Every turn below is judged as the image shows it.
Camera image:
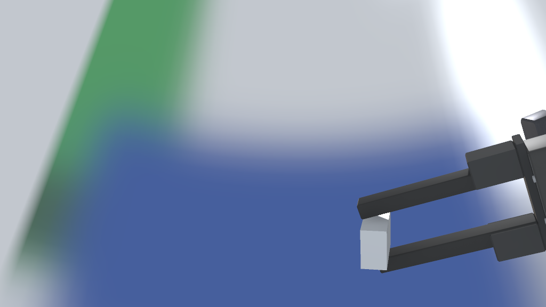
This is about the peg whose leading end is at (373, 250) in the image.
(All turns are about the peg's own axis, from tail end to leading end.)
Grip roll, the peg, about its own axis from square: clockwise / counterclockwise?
clockwise

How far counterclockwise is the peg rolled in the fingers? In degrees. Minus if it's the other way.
-18
